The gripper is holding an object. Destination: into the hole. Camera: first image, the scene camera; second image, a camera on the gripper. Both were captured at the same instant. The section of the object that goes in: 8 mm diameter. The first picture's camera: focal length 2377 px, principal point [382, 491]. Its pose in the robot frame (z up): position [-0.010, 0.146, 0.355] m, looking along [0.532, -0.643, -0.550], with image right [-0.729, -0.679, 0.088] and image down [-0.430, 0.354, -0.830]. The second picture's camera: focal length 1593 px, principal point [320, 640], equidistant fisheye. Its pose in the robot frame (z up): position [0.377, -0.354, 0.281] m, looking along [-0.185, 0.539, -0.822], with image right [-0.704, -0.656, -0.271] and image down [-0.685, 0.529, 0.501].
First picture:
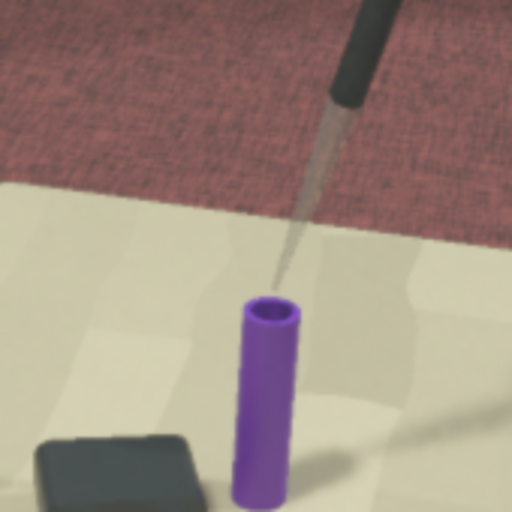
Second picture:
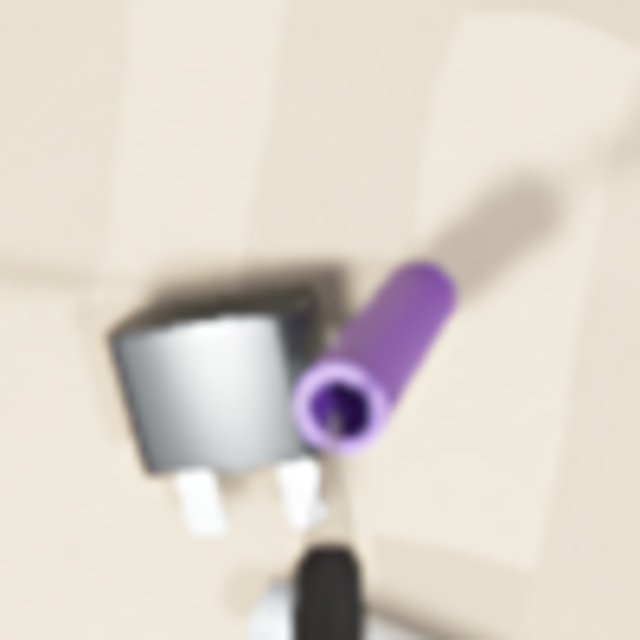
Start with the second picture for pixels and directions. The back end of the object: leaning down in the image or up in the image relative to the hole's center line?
Up
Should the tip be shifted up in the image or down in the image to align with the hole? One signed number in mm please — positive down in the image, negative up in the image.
0.9
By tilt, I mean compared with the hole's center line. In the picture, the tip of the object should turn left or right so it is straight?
right
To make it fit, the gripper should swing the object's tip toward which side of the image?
Right
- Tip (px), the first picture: [273, 290]
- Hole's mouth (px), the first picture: [272, 310]
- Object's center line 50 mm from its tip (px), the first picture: [338, 116]
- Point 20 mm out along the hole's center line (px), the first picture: [277, 241]
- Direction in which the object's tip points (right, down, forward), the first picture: [-0.34, 0.81, 0.47]
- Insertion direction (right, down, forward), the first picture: [-0.09, 0.83, 0.55]
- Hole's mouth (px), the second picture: [341, 410]
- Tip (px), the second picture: [332, 418]
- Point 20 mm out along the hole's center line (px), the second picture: [305, 461]
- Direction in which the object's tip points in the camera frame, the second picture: [0.01, -0.47, 0.88]
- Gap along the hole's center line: 5.4 mm
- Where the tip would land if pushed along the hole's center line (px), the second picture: [341, 405]
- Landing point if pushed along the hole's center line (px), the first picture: [272, 309]
